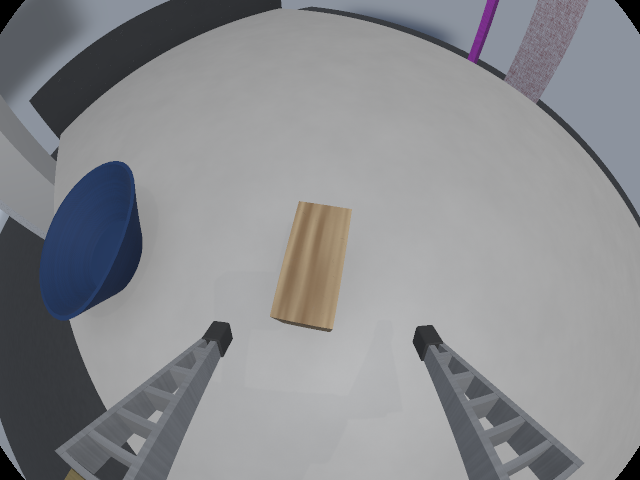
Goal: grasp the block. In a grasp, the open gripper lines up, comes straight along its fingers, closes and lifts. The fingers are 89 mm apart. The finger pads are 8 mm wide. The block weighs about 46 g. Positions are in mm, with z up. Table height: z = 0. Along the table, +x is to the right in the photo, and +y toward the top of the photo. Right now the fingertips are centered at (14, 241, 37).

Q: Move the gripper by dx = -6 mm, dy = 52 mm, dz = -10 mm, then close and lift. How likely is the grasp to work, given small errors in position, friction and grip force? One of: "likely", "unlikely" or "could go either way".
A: likely

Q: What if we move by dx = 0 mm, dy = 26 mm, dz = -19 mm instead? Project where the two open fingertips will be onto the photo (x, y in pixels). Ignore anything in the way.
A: (246, 288) and (398, 291)
